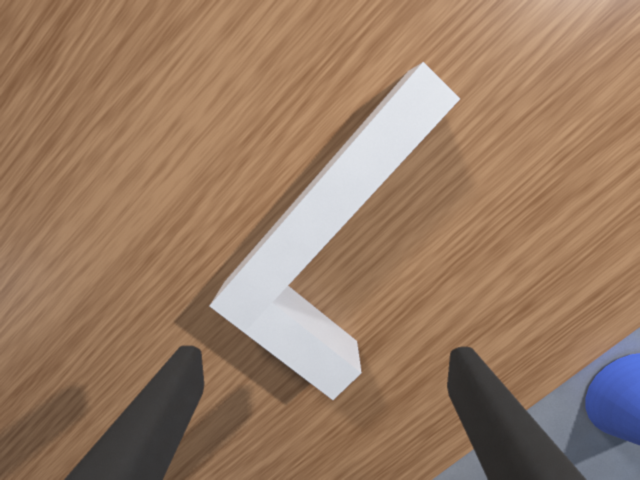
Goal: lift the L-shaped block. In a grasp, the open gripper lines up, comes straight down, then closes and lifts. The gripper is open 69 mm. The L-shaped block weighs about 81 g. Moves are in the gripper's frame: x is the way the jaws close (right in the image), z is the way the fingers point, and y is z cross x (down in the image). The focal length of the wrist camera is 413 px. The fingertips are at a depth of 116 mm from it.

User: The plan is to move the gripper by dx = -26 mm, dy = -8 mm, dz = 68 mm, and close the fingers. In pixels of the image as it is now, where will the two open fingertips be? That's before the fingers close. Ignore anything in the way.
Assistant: (186, 262) and (344, 262)

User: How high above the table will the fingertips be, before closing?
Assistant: 16 mm

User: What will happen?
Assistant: It's held firmly, and lifts cleanly.
